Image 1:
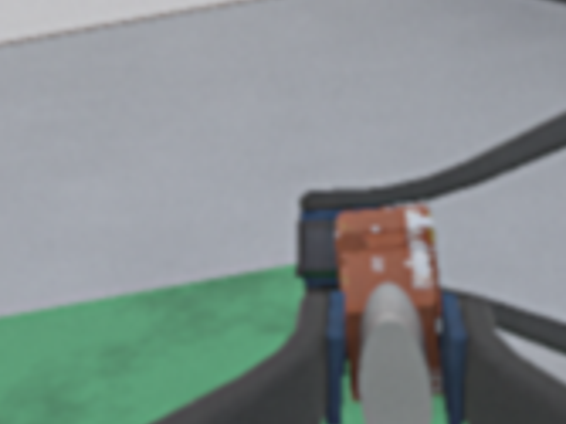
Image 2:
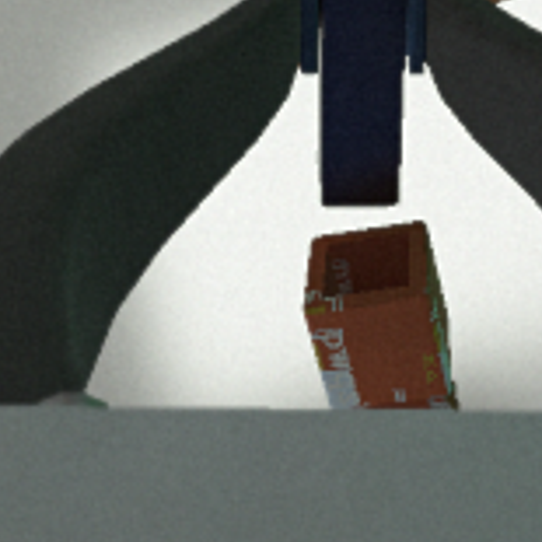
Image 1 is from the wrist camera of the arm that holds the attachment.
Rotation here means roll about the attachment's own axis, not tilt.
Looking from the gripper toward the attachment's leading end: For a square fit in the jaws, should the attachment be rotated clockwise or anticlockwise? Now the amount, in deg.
6° clockwise
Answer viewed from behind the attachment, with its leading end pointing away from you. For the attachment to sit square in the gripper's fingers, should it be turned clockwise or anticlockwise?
Clockwise
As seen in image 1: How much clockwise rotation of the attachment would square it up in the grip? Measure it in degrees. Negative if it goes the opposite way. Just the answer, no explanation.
+6
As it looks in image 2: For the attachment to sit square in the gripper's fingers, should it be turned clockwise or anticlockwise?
Anticlockwise
